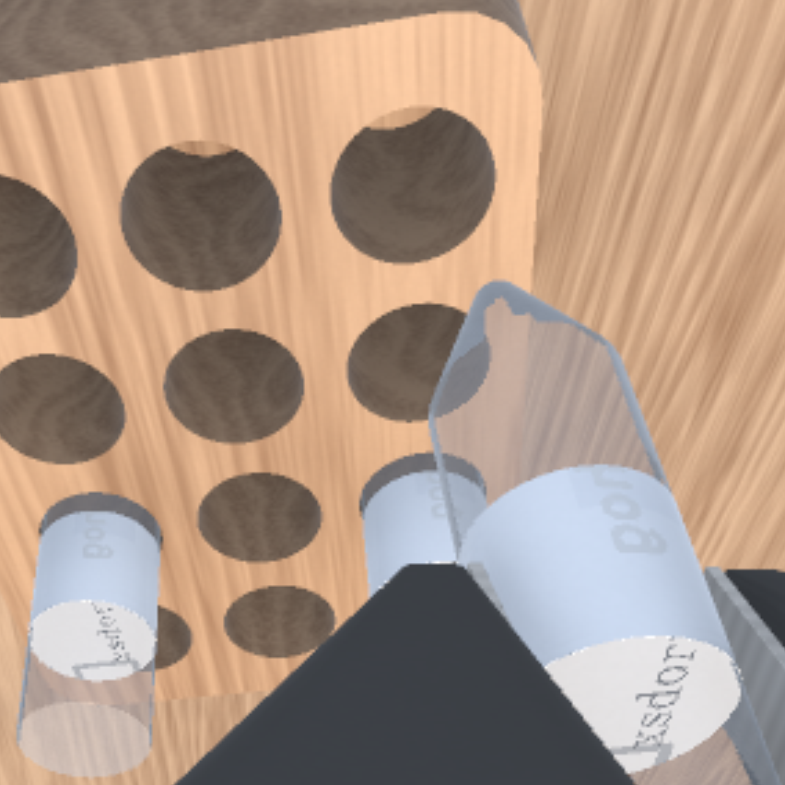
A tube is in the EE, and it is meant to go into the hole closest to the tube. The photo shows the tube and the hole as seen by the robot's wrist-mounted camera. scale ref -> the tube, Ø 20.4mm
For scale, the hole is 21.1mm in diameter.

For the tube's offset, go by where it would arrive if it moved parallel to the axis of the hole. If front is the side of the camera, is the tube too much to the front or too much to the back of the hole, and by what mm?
Too much to the front, 0.7 mm.
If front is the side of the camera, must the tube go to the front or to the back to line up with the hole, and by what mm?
To the back, 0.7 mm.
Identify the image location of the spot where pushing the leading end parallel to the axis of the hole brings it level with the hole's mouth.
(467, 167)
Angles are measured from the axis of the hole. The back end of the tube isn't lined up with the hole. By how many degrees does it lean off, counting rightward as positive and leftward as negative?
+2.4°
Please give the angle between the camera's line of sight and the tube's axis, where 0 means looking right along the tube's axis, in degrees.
37.1°
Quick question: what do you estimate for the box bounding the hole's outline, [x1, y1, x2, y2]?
[330, 106, 495, 263]
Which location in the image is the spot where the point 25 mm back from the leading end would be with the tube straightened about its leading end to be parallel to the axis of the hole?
(528, 452)
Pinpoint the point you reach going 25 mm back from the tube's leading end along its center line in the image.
(539, 450)
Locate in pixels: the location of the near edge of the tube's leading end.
(492, 281)
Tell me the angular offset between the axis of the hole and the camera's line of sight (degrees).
31.2°
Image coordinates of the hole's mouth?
(412, 189)
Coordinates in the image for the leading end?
(495, 300)
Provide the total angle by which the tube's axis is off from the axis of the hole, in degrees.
2.5°
